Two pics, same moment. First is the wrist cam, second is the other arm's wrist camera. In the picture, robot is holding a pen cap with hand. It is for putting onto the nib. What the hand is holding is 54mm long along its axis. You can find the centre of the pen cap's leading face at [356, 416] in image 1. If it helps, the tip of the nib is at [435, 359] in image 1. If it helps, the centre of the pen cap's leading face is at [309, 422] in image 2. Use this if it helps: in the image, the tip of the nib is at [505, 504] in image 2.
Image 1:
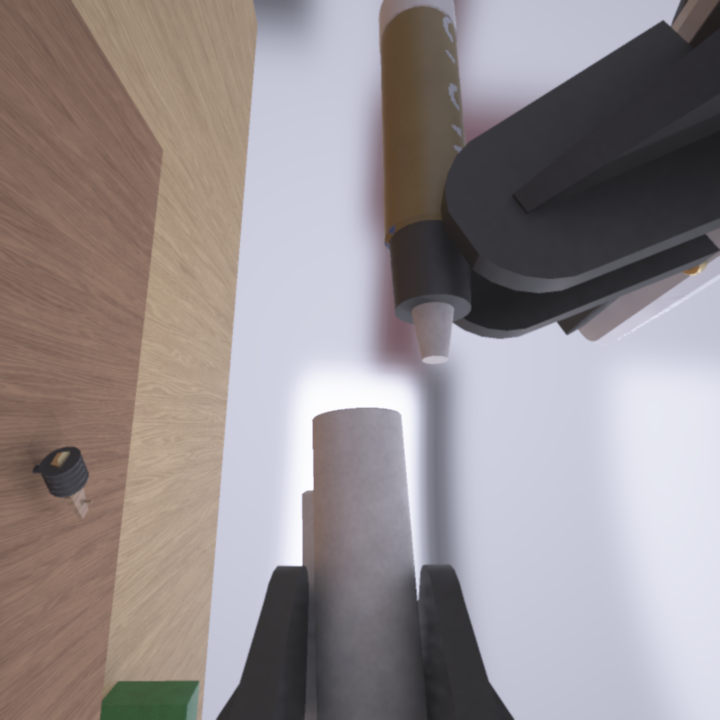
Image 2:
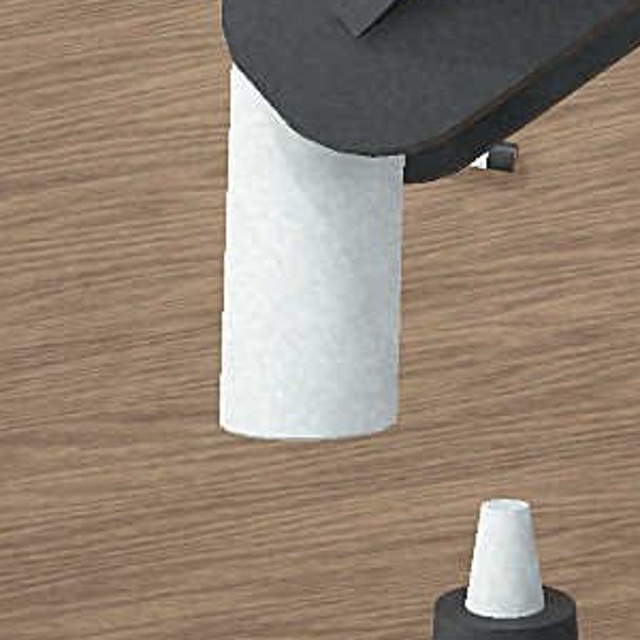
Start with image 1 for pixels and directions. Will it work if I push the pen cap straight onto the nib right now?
Not yet. Tilt the pen cap's back end 3° left, pivoting on its leading end. Shift the pen cap 12 mm right and 16 mm closer to the camera. Then guide it straight on.

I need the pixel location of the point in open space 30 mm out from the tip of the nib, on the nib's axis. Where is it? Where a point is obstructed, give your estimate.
[449, 620]

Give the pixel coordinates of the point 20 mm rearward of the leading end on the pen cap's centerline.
[363, 550]

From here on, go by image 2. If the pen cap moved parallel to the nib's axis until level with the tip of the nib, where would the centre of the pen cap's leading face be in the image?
[308, 476]

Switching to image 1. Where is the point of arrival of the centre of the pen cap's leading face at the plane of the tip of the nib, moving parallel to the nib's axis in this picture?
[356, 390]
